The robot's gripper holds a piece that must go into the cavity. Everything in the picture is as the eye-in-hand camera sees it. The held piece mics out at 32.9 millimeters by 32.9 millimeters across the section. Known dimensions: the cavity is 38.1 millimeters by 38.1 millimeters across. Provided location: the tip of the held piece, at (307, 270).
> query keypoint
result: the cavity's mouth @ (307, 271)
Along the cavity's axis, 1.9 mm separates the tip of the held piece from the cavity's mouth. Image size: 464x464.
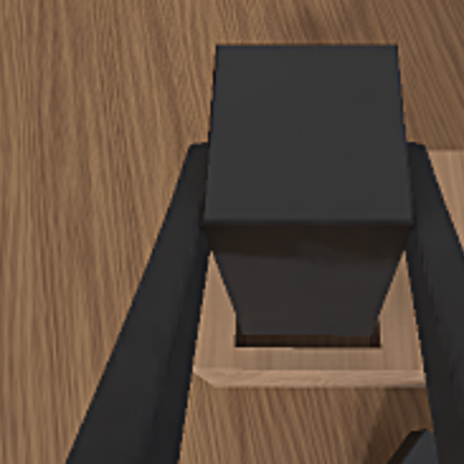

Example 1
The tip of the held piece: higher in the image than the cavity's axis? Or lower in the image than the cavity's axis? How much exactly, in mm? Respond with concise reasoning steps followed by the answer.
Lower end at (307, 270), cavity at (307, 271)
Gap along the axis ≈ 1.9 mm
Pushed straight in, it lands at (307, 271)
Its miss has a component of 0.1 px up in the image
Scale that way ≈ 3.79 px/mm
Offset = 0.1 / 3.79 = 0.0 mm
Answer: 0.0 mm

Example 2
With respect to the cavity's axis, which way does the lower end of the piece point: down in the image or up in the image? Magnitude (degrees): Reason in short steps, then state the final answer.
Lower end at (307, 270)
50 mm back along its center line: (306, 205)
If it were straight, that would be at (306, 217)
The difference has a component of 11.6 px up in the image
At about 4.7 px/mm, that's 11.6 / 4.7 = 2.5 mm
Its tail end leans asin(2.5 / 50) = 3° that way, so its lower end points down in the image
Answer: 3° down

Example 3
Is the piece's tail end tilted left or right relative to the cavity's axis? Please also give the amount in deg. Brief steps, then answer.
Lower end at (307, 270)
50 mm back along its center line: (306, 205)
If it were straight, that would be at (306, 217)
The difference has a component of 0.3 px right
At about 4.73 px/mm, that's 0.3 / 4.73 = 0.1 mm
Its tail end leans asin(0.1 / 50) = 0° that way
Answer: 0°

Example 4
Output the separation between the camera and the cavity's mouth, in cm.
20.3 cm

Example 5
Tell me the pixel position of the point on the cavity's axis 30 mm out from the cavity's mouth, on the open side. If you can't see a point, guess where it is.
(307, 244)

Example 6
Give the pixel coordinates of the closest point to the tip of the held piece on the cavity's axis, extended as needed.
(307, 270)
